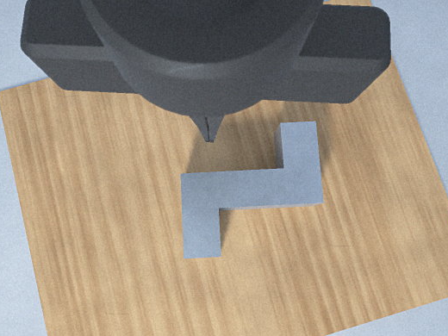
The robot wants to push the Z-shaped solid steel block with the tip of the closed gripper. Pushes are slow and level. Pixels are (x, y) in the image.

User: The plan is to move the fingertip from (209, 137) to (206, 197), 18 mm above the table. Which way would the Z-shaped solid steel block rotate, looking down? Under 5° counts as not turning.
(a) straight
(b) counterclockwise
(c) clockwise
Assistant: b
